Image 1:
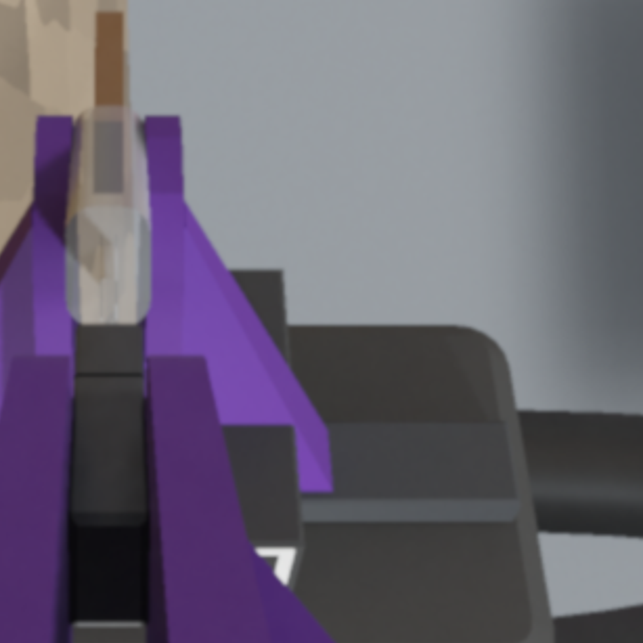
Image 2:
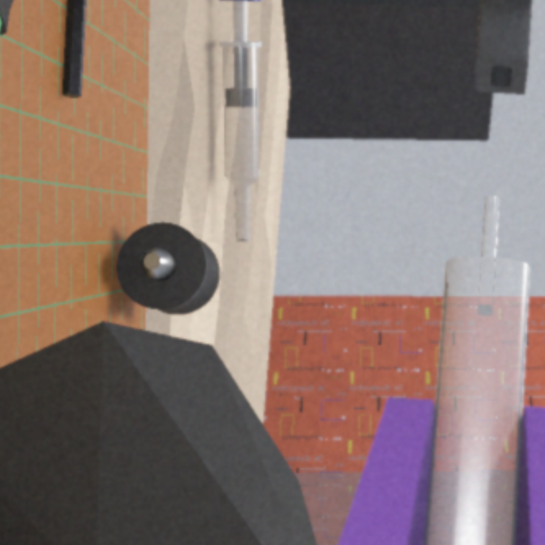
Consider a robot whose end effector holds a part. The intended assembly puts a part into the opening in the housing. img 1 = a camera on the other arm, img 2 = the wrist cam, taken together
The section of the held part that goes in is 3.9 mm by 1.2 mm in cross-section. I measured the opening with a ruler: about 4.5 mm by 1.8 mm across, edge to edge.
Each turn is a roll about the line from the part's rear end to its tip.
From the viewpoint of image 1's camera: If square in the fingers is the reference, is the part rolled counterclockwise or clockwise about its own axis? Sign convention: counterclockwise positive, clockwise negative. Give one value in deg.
0
